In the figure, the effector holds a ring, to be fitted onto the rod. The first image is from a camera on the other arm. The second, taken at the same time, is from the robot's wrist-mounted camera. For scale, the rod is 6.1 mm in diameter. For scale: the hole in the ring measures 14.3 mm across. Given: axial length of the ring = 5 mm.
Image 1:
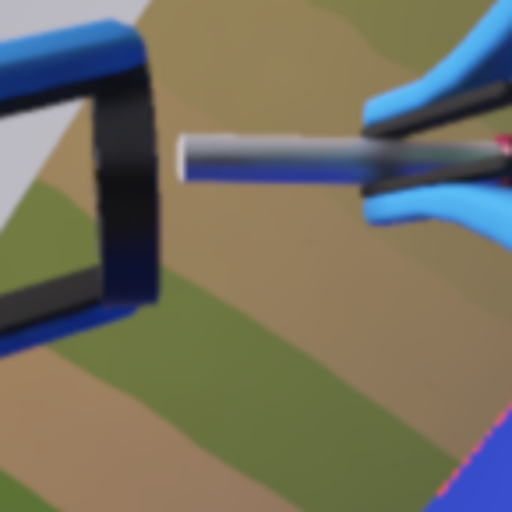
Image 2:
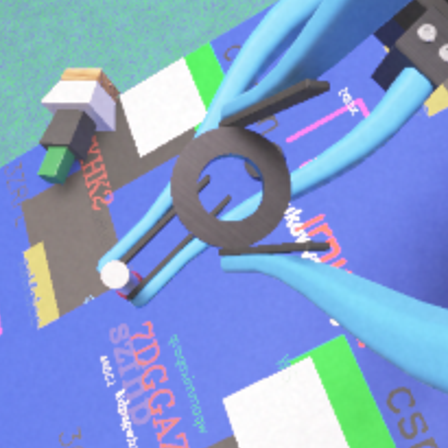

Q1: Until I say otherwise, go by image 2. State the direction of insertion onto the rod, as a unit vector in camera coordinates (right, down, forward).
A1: [-0.05, 0.05, 1.00]
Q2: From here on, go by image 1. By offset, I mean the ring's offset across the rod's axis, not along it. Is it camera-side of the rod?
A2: Yes.
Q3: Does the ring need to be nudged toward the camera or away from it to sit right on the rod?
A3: Away from it
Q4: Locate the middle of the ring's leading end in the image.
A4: [150, 178]
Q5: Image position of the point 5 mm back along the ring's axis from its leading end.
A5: [100, 180]
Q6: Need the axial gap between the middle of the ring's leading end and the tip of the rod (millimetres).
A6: 7.0
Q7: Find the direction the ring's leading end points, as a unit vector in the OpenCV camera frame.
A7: [0.97, -0.05, 0.22]
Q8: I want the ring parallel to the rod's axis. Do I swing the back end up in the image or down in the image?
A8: Up
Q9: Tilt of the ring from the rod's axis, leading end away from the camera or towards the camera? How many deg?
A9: 3° towards
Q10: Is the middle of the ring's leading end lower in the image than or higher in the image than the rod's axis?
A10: Lower
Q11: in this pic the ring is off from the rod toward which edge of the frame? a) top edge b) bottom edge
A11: b
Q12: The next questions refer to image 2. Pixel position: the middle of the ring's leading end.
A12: [229, 190]
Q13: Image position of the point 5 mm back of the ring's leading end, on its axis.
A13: [231, 187]
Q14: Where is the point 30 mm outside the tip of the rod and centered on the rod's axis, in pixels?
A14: [99, 263]
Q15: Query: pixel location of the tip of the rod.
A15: [115, 274]
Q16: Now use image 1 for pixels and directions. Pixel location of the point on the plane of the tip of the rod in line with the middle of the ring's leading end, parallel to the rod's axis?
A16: [220, 179]
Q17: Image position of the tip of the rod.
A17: [181, 157]
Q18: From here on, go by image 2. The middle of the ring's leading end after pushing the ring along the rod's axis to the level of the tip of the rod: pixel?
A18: [228, 195]
